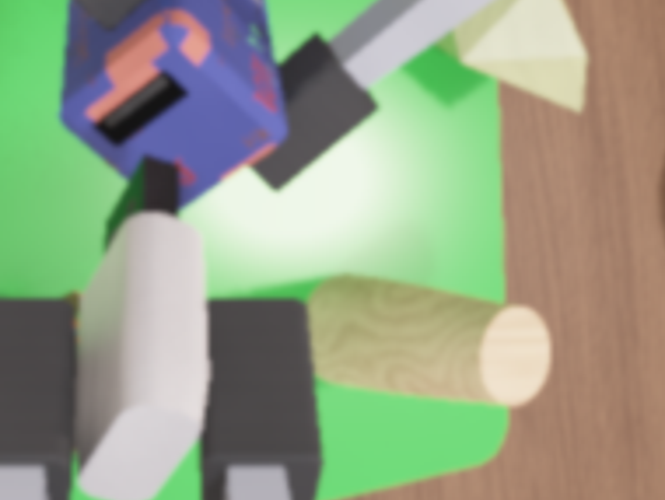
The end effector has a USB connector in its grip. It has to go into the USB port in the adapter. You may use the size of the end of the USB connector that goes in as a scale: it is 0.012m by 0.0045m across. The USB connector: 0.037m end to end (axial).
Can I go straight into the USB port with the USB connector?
Not yet. Tilt the USB connector's back end 5° towards the camera, pivoting on its tip. Twist it 25° clockwise, as seen from its back end. Then guide it straight in.
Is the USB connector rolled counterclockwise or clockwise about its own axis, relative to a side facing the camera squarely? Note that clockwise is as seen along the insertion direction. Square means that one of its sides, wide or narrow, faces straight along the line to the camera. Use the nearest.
clockwise
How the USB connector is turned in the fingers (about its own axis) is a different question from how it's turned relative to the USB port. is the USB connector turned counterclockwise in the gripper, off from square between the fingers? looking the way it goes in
no
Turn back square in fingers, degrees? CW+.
-23°
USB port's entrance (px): (140, 109)
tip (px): (141, 193)
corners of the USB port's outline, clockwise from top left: (89, 125), (164, 68), (191, 93), (117, 149)
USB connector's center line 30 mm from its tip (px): (138, 401)
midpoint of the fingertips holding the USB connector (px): (135, 326)
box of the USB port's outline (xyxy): [89, 68, 191, 149]
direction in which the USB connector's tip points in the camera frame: [0.02, -0.69, 0.73]
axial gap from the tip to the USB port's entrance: 17 mm
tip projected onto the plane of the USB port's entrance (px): (140, 110)
